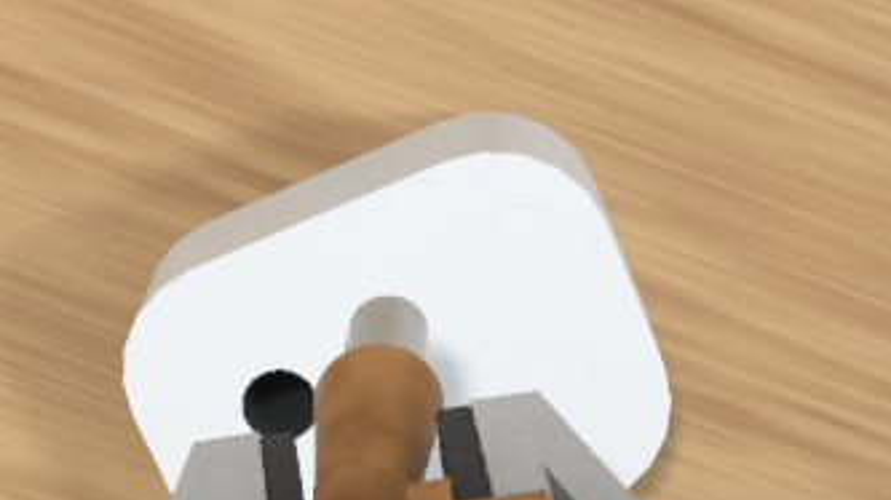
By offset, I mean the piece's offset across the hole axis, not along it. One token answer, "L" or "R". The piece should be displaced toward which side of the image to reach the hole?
L
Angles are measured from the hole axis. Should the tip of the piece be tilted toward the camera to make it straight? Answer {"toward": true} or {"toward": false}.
{"toward": false}
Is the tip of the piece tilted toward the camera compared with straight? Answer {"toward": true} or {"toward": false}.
{"toward": true}
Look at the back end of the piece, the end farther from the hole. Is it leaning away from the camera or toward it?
Away
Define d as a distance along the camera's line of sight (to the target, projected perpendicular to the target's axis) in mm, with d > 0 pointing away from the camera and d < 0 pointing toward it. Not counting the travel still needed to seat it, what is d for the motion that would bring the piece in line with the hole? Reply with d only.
14.8
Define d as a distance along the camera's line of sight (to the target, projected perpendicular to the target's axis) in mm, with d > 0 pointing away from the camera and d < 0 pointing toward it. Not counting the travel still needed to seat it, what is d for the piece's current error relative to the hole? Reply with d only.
-14.8
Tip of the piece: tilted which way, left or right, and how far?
1.6° to the right
